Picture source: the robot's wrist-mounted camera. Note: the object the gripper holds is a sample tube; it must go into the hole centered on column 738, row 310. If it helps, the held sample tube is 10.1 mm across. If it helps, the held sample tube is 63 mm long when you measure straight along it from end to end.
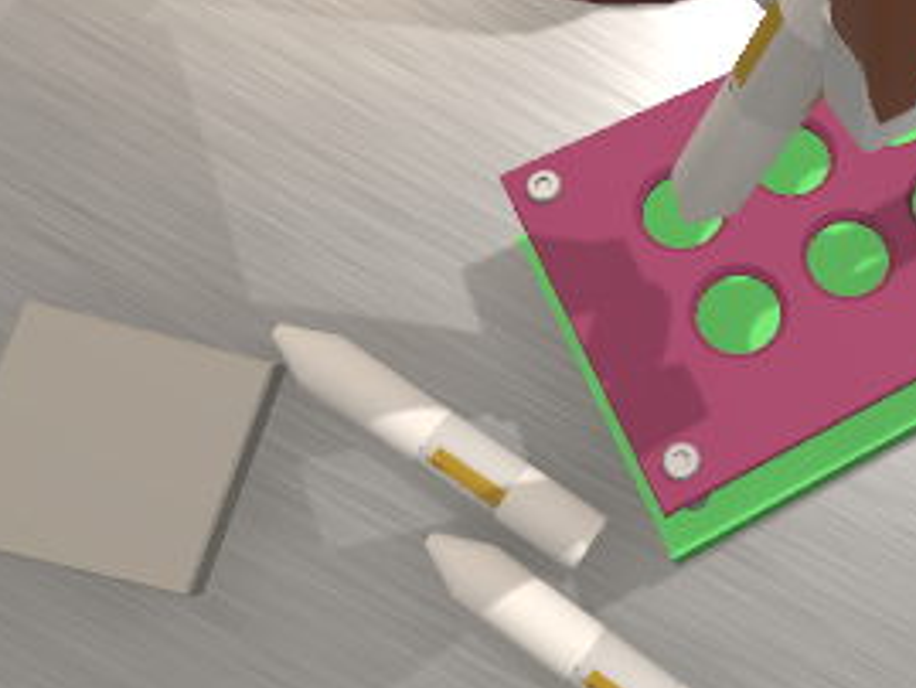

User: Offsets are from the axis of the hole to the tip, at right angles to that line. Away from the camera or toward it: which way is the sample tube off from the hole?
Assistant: away
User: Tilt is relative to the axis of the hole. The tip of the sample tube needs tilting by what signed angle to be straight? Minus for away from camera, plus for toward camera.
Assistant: -3.6°
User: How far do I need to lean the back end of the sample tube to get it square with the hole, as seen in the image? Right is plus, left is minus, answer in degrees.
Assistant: -21.5°
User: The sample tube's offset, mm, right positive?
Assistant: -5.1 mm
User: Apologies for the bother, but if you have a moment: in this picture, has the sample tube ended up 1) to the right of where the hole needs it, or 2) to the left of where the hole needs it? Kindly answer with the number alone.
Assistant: 2
